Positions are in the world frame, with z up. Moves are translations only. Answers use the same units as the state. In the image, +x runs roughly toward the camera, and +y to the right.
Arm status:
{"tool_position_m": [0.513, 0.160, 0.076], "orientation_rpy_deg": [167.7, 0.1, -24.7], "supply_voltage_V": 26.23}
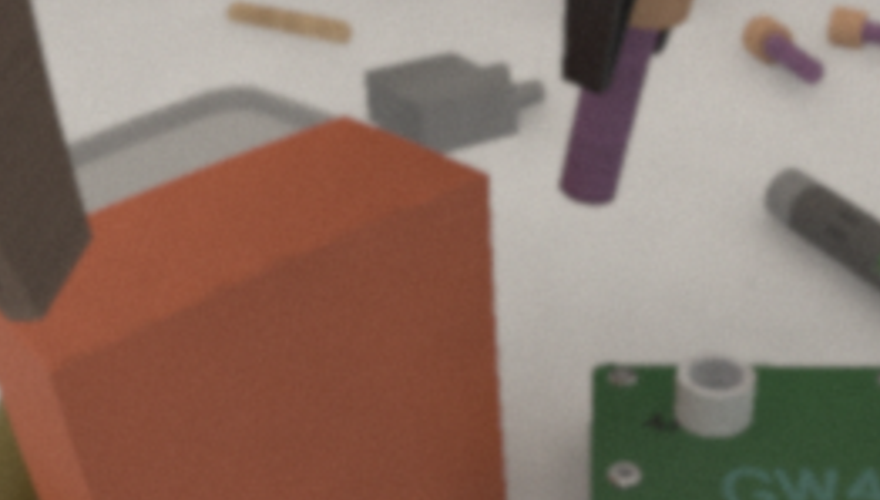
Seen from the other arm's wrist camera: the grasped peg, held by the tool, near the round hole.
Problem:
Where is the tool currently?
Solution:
[0.513, 0.160, 0.076]
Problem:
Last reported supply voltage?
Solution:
26.23 V
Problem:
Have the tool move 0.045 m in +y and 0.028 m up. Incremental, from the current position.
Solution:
[0.000, 0.045, 0.028]
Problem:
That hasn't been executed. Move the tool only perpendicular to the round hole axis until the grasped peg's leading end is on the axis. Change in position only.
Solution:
[0.008, 0.021, 0.000]
